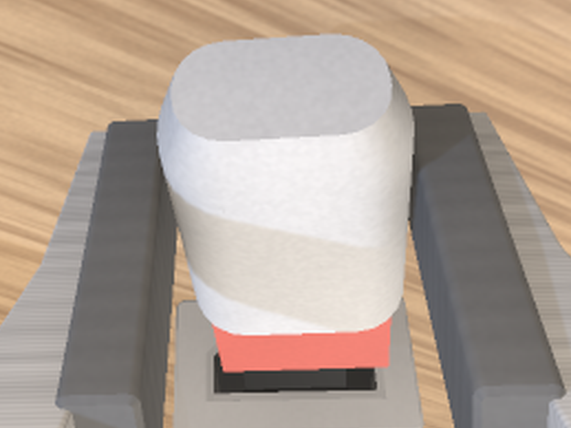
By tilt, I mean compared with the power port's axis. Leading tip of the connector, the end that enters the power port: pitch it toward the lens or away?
Toward the lens
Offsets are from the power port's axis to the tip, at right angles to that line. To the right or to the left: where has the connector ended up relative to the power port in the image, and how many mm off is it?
To the right, 2 mm
